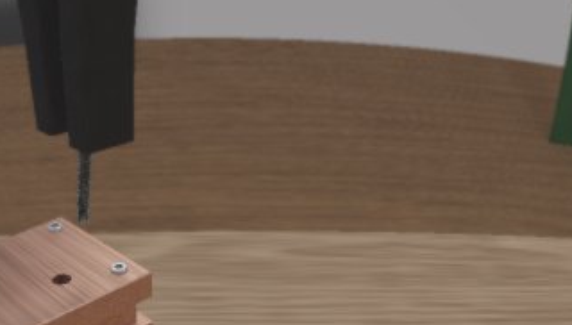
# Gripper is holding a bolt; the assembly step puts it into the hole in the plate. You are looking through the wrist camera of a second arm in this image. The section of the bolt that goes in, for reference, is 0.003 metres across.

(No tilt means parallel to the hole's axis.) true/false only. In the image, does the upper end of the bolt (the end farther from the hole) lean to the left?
false
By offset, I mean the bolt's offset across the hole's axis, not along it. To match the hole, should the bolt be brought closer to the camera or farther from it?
Closer
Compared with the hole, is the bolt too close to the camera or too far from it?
Too far
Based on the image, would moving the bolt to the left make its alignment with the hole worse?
No
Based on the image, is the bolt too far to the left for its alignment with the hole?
No
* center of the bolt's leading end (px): (82, 220)
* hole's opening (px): (61, 279)
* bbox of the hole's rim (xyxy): [52, 273, 71, 284]
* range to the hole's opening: 15.7 cm
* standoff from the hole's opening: 12.1 mm
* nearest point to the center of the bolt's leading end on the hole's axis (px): (56, 235)
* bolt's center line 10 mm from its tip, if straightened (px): (79, 181)
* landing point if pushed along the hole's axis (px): (86, 263)
